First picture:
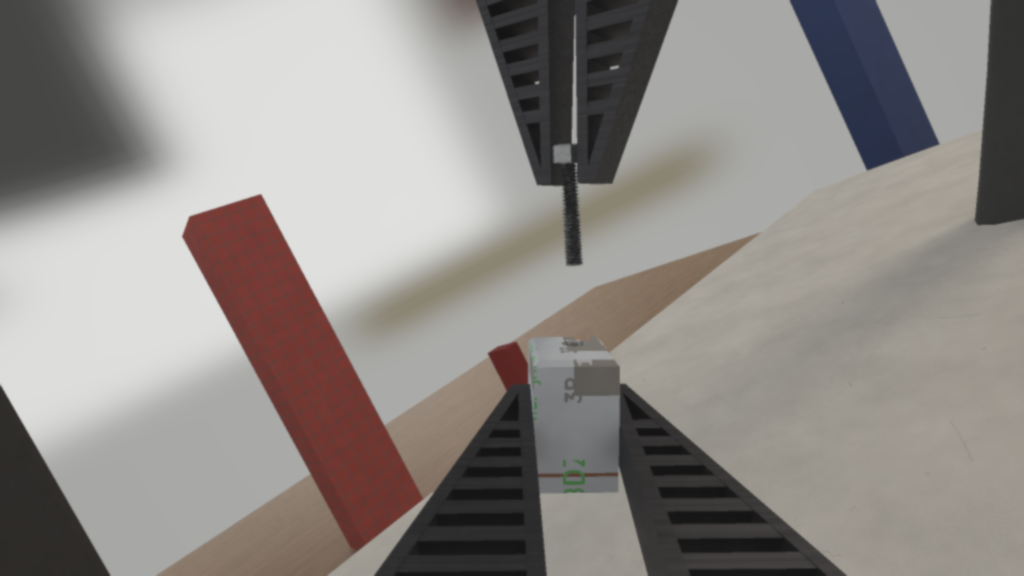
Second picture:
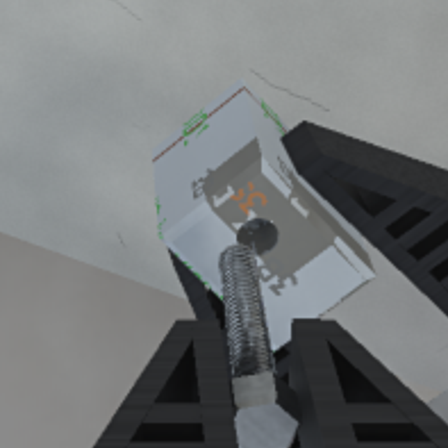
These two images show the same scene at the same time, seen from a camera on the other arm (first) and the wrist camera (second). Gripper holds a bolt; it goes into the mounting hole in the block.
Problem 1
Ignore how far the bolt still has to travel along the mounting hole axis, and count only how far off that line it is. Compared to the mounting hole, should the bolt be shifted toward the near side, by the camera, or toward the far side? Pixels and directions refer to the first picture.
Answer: Toward the near side, 9.1 mm.

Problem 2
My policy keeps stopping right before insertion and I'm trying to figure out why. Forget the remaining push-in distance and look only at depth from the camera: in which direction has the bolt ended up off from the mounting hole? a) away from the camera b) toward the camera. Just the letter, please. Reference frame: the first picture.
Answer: a

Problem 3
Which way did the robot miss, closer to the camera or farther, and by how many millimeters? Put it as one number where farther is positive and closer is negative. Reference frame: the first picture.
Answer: +9.1 mm

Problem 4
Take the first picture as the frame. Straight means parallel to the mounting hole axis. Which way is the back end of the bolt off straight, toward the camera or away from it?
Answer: Toward the camera, by 5°.

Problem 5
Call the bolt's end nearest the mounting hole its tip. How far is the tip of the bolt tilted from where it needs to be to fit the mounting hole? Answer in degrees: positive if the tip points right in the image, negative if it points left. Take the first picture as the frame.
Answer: +3°

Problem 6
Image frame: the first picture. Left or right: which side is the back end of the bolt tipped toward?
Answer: Left

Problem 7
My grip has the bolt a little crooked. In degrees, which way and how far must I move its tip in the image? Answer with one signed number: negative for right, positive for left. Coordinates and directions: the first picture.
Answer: 3°
